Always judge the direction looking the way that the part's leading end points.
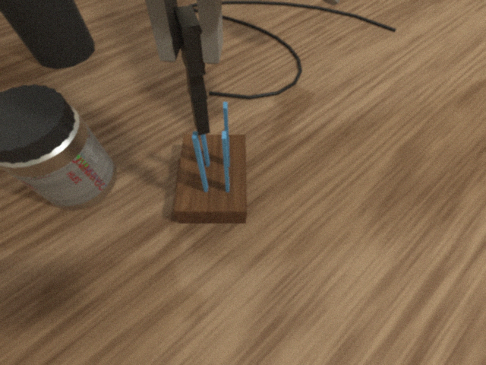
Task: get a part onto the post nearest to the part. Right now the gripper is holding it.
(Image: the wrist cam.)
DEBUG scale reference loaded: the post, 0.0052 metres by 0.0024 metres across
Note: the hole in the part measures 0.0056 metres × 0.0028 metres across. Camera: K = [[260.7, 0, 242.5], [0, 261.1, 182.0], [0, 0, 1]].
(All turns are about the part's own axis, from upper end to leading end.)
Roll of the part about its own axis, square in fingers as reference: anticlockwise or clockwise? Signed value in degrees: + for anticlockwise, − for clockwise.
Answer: 23
